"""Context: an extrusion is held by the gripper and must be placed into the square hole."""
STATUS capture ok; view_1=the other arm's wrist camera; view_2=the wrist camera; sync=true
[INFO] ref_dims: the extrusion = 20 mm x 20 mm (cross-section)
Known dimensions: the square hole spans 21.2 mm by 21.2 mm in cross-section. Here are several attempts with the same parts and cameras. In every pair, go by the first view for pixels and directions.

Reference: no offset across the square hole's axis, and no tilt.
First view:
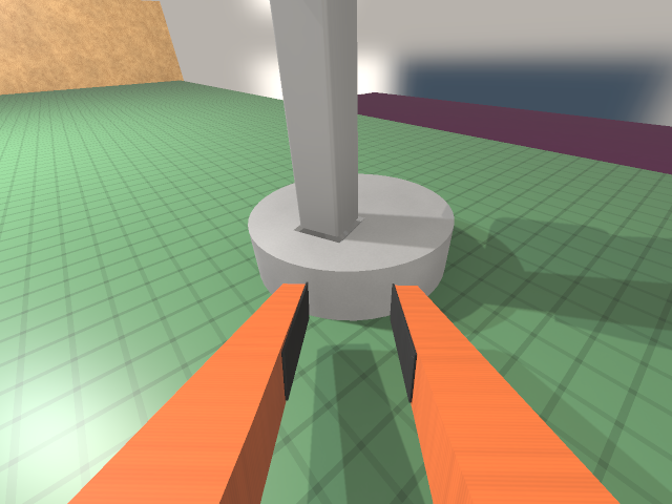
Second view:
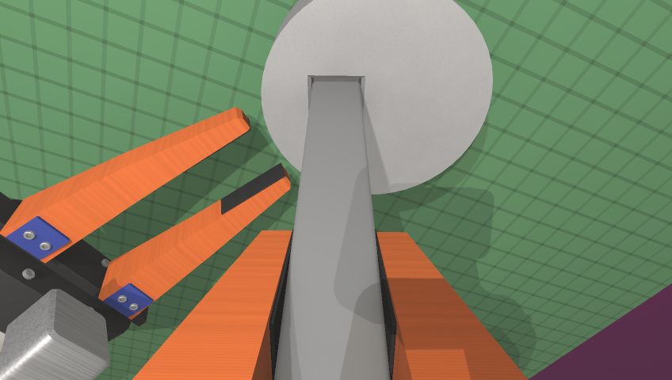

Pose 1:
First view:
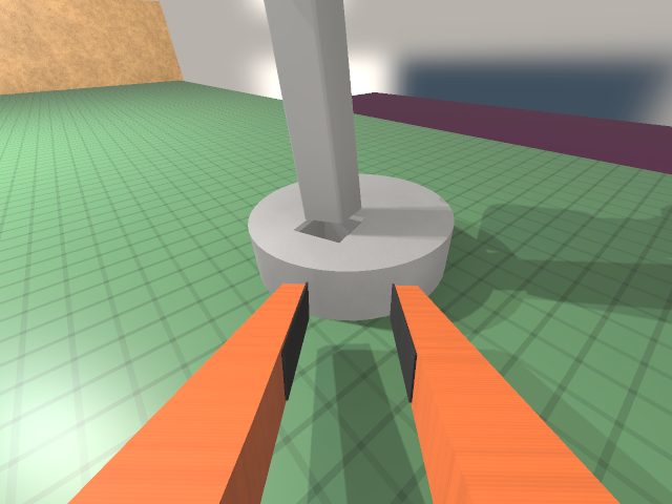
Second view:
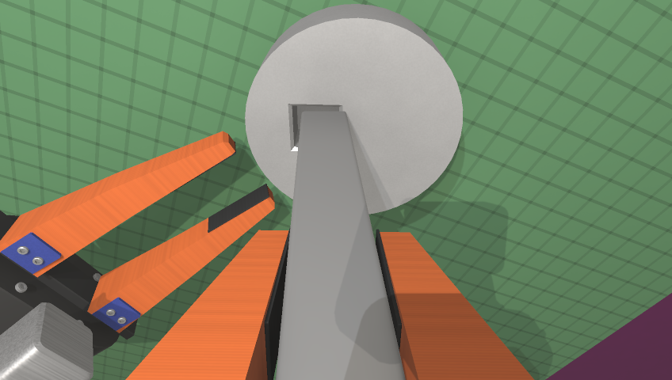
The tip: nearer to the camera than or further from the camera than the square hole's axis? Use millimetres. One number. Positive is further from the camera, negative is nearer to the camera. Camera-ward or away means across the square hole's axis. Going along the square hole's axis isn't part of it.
3.5
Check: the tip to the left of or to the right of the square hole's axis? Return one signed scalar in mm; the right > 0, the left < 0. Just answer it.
2.0
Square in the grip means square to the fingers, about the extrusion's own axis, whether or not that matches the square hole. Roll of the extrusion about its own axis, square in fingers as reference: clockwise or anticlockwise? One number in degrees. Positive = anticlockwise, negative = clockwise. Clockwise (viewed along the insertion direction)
0
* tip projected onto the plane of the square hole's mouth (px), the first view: x=334, y=220

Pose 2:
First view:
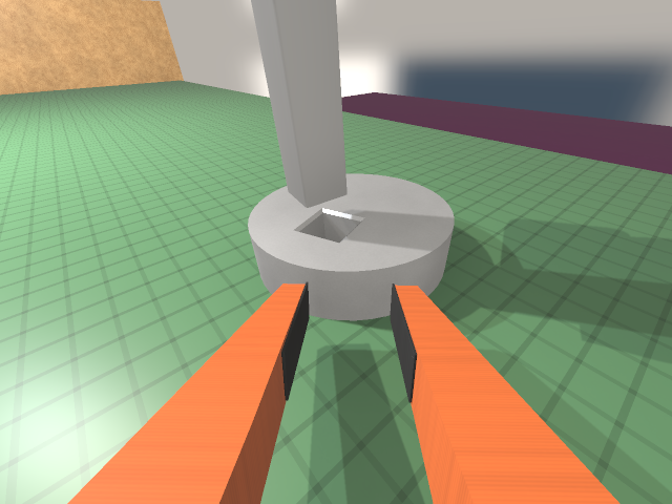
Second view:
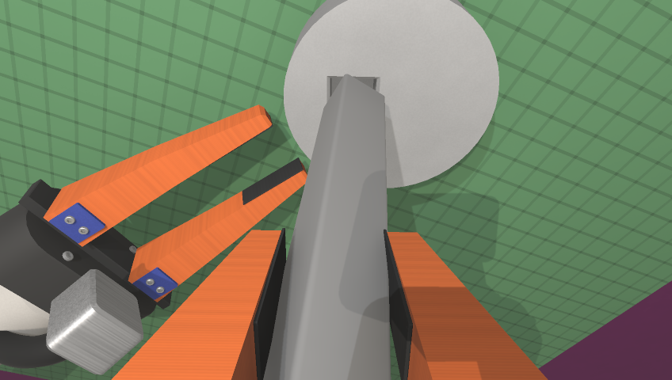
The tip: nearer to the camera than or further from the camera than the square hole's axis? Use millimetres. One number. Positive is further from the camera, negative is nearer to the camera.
3.4
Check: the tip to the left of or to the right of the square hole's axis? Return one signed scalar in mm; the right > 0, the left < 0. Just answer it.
-4.7
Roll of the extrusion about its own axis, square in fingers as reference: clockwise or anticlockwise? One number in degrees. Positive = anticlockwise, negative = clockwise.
-29
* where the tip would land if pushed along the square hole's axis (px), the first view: x=319, y=221

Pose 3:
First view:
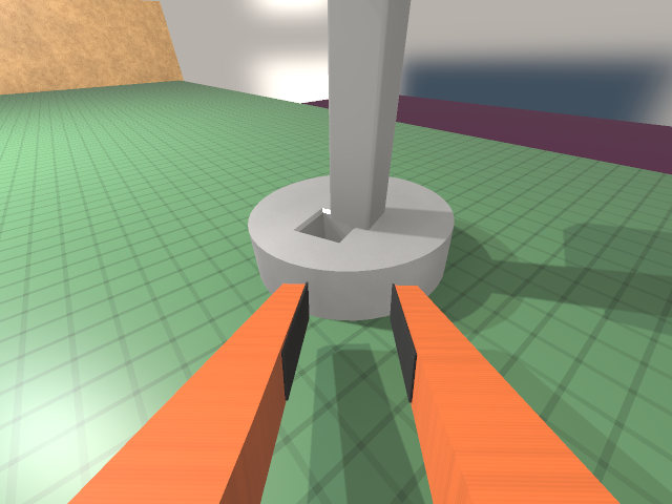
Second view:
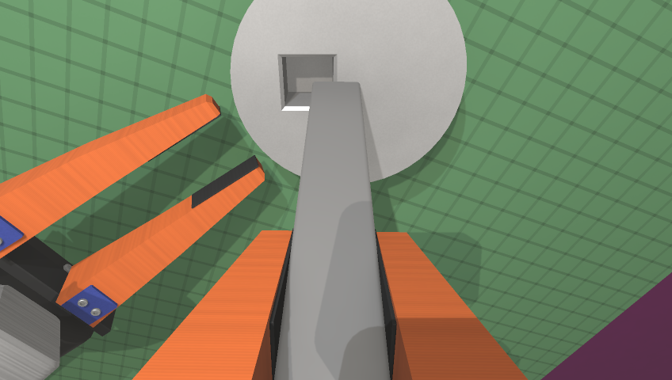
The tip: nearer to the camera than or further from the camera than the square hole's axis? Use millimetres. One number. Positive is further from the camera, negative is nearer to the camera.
6.0
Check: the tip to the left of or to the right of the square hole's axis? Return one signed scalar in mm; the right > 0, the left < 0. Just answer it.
13.1
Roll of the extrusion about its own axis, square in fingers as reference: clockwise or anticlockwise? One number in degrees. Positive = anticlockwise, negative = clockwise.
0
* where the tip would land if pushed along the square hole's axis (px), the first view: x=358, y=216

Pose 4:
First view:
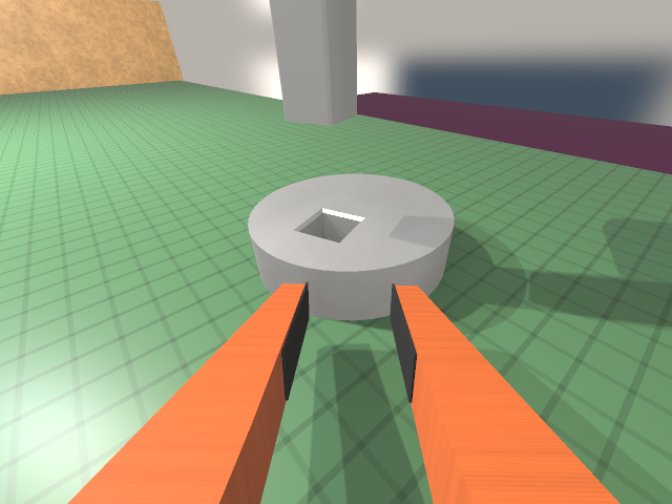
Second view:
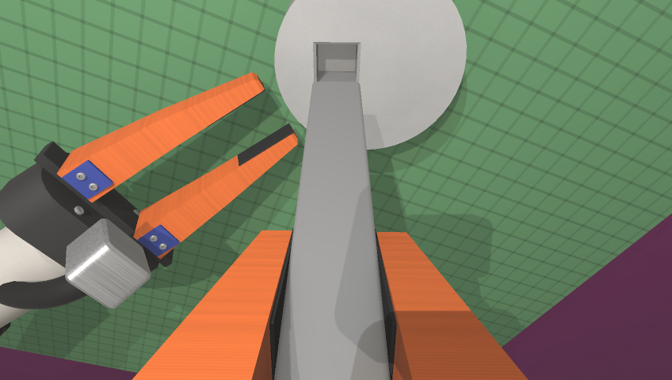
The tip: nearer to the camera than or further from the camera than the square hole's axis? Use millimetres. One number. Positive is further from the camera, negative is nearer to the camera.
0.1
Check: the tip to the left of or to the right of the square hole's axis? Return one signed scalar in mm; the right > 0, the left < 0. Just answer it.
-0.2
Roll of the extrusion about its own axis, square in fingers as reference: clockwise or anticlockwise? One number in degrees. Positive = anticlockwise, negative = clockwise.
0
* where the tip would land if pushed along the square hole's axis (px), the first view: x=329, y=223
